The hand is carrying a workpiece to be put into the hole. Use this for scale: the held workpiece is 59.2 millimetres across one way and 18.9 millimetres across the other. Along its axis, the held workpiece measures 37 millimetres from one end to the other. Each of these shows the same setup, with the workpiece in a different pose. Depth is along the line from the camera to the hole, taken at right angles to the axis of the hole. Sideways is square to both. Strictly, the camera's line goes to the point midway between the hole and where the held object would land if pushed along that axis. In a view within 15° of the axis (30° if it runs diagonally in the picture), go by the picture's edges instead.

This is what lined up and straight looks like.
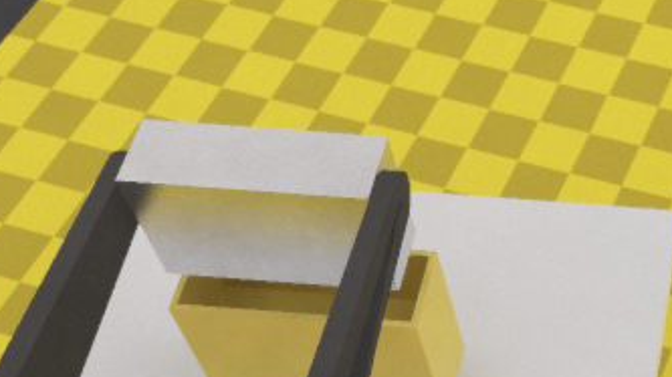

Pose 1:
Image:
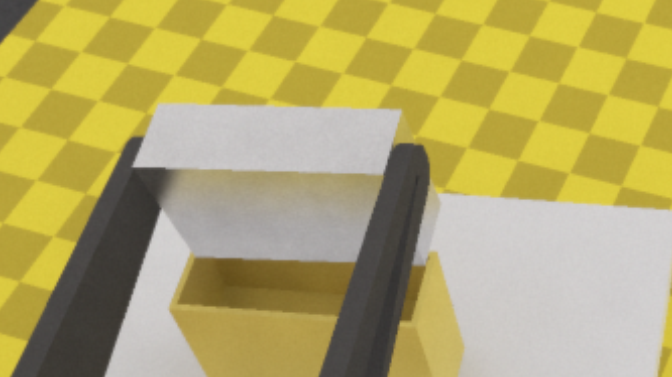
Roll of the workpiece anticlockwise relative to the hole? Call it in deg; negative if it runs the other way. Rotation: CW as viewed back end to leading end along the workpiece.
0

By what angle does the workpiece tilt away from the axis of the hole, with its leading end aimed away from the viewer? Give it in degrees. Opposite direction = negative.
0

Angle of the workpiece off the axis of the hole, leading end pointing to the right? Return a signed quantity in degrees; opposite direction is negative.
5

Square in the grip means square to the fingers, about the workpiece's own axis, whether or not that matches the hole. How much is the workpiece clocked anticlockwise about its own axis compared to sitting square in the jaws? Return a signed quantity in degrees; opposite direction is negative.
0

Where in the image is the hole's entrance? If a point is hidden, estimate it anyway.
(304, 279)

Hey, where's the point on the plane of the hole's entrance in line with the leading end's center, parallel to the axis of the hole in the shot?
(336, 273)

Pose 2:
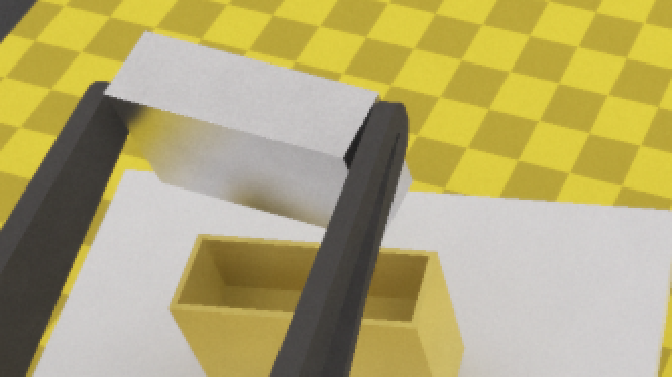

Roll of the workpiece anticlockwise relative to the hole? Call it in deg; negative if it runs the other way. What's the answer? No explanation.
-12

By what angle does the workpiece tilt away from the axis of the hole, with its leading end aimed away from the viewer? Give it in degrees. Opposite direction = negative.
5

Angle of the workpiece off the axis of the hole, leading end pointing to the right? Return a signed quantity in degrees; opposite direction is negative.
3

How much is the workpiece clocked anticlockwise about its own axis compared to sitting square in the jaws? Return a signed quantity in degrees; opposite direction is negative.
-12

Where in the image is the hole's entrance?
(304, 279)

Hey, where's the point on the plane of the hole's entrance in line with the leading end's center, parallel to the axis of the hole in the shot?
(315, 252)

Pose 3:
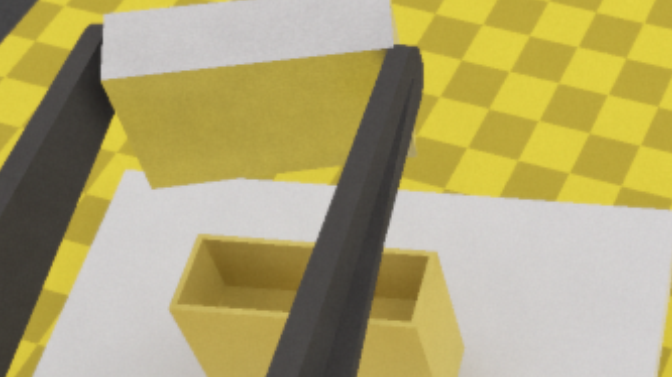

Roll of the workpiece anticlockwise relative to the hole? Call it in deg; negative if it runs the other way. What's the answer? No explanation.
17

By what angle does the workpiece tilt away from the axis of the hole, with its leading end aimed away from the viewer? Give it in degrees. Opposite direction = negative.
2

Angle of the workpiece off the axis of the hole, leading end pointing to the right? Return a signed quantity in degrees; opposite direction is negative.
-2

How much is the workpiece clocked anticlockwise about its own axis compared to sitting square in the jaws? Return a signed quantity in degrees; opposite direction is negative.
17

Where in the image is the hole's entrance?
(304, 279)

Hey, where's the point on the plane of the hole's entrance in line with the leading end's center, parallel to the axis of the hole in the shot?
(335, 270)

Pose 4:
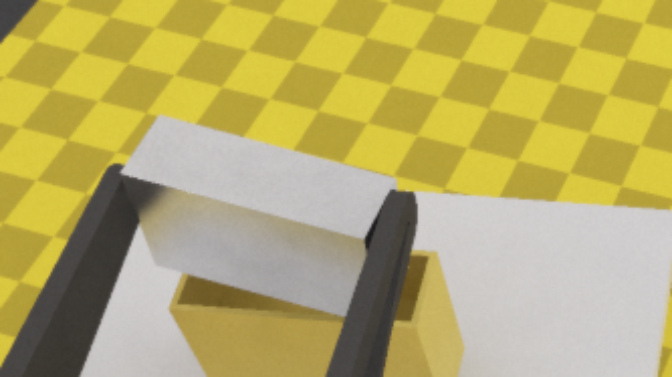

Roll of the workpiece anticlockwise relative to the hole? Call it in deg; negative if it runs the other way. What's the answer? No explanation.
-9

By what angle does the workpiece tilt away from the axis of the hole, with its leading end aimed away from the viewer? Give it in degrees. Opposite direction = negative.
3

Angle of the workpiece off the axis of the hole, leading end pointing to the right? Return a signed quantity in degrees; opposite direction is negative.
-5

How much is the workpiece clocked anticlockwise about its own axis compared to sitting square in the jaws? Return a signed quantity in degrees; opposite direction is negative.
-9

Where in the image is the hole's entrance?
(304, 279)

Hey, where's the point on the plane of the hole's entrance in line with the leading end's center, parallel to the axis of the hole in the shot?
(293, 290)

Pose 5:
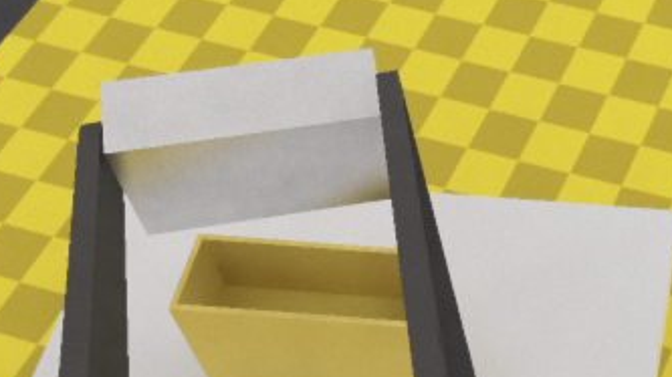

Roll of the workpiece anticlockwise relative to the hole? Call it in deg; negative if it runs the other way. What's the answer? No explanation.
19

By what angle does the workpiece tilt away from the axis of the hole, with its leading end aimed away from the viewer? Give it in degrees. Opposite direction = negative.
10

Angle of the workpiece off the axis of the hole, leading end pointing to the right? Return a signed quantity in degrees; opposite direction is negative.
-1

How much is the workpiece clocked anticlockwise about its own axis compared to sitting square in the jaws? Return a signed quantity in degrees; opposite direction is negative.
0

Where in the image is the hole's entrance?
(304, 279)

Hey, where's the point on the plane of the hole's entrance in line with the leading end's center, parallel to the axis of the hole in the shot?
(304, 259)

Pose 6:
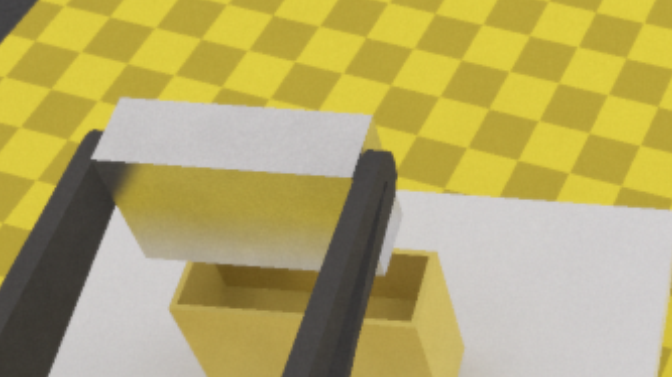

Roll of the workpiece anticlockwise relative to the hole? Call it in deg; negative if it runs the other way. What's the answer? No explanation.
0

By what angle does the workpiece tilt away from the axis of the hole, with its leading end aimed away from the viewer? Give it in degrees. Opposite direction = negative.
-1

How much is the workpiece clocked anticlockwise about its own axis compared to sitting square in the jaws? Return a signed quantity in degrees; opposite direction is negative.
0

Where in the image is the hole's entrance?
(304, 279)

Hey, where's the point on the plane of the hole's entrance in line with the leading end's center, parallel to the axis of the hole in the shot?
(299, 290)

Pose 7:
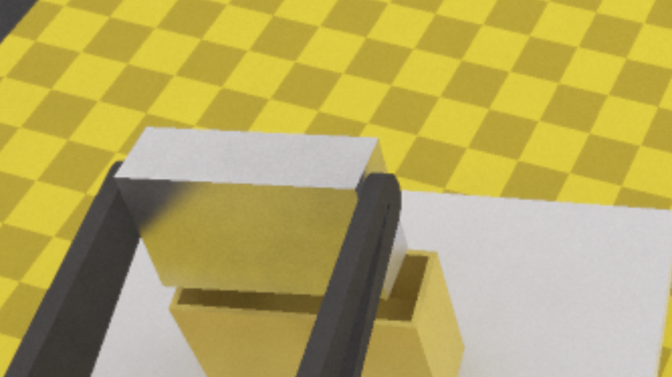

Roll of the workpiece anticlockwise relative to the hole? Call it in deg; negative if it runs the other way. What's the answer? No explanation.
-1

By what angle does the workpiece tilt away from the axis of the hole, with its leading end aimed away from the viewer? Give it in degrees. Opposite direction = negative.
-10

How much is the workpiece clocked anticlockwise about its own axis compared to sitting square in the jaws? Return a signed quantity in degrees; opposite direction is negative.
0

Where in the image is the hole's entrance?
(304, 279)

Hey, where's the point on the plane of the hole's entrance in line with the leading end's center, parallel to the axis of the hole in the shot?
(292, 278)
